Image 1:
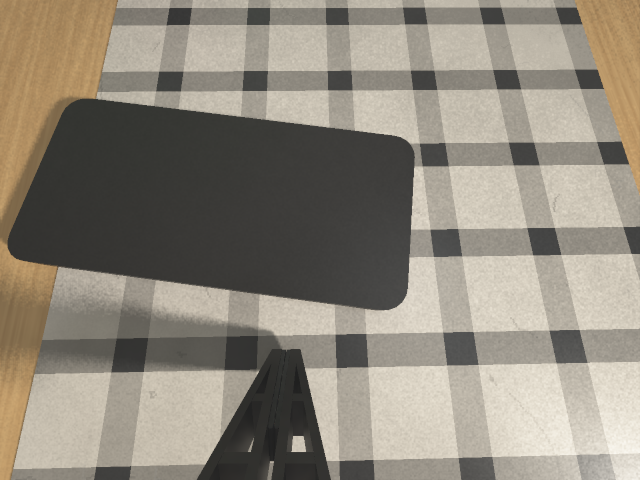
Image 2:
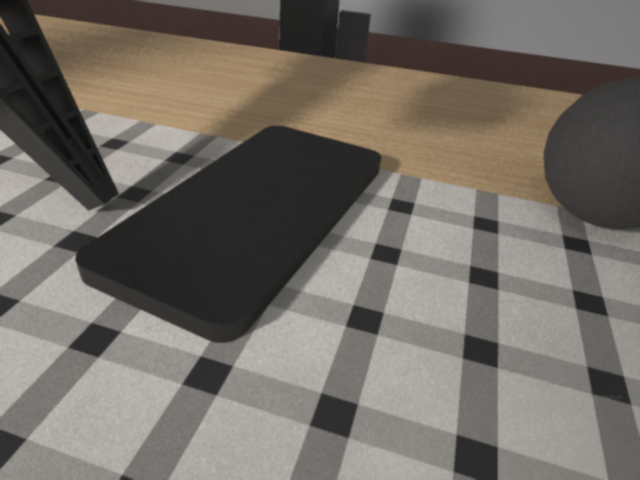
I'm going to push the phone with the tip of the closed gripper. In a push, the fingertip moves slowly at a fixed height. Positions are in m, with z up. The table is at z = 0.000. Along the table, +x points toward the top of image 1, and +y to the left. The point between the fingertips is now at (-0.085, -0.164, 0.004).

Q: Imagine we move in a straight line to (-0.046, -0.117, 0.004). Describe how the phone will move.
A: It slides, and turns clockwise by about 10° (seen from above).

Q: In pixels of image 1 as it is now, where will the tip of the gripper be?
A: (161, 251)

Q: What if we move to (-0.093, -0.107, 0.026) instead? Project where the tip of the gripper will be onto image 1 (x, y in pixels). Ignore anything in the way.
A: (48, 413)
